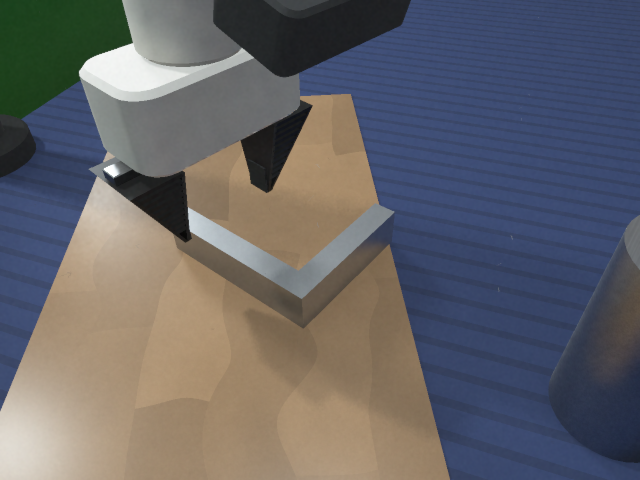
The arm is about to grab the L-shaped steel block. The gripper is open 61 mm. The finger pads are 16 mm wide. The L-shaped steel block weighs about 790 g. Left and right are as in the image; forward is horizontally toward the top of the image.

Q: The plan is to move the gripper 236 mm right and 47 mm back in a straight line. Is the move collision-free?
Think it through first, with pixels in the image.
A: Path of the gripper's tip: (223, 209) to (622, 256)
Height above the table: 54 mm to 54 mm
After 218 mm, a finger hits the solid steel cylinder at (627, 229).
Answer: No
